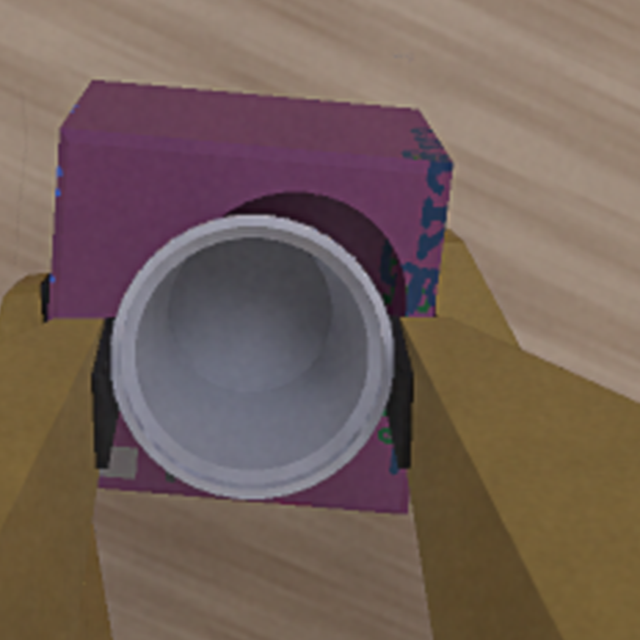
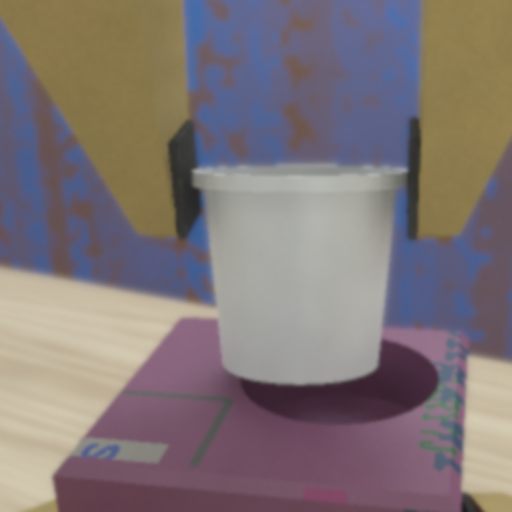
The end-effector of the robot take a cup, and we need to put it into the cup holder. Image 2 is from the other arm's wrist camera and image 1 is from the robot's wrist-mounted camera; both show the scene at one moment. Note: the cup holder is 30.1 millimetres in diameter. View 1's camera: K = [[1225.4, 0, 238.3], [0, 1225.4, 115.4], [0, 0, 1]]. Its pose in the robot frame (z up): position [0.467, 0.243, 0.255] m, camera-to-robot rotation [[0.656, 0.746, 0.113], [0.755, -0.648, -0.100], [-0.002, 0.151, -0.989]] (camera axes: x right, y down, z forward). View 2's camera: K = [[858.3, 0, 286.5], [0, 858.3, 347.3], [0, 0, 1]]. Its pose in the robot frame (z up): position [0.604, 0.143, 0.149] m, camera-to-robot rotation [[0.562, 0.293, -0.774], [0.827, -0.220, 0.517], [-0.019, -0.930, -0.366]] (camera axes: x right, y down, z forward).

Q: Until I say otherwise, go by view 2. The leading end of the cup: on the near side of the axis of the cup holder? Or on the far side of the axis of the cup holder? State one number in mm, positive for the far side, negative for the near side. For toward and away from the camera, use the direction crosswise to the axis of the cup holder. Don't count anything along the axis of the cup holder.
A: 0.2
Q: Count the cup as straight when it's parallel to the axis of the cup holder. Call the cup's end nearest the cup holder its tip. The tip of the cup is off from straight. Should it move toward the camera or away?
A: away
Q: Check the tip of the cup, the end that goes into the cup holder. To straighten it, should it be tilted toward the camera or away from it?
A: Away from it
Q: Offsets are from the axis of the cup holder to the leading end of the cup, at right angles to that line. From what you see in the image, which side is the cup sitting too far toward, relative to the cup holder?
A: The left
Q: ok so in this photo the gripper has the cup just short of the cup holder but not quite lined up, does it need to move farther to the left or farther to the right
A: farther to the right
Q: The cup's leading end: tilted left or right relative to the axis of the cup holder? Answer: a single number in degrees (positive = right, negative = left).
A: -1
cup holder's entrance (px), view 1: [293, 300]
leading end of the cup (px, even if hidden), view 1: [250, 309]
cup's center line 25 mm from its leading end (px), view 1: [251, 351]
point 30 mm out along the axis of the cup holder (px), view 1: [303, 399]
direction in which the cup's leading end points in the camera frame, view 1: [0.00, -0.03, 1.00]
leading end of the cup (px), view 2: [300, 361]
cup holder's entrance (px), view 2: [339, 375]
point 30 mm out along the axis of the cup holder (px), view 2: [337, 180]
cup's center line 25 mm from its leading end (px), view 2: [300, 194]
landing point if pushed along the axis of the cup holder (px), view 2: [300, 375]
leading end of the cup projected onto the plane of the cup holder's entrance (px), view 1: [250, 303]
